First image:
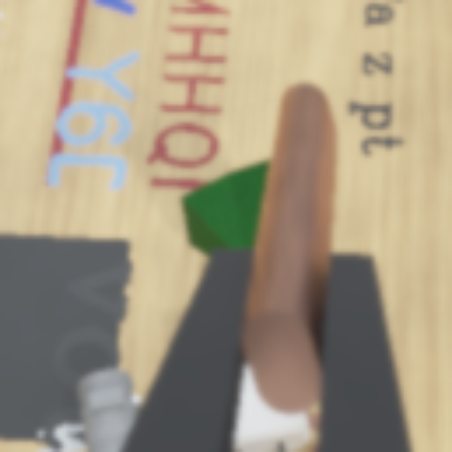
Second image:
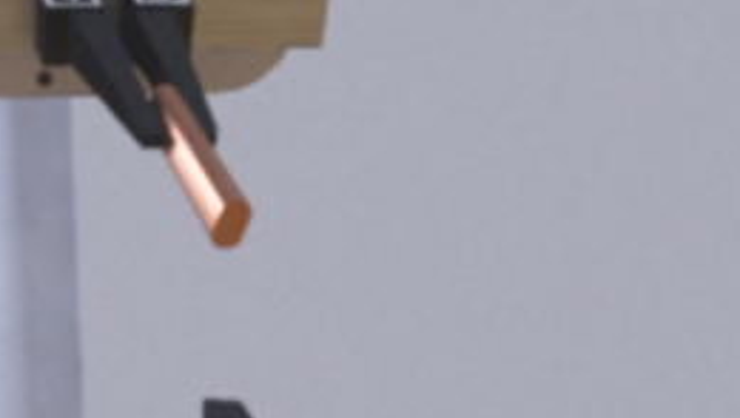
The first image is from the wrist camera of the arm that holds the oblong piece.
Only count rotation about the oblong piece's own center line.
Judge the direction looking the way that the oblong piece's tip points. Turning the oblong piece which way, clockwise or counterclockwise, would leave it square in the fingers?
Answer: Clockwise
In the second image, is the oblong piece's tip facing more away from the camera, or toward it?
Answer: Toward
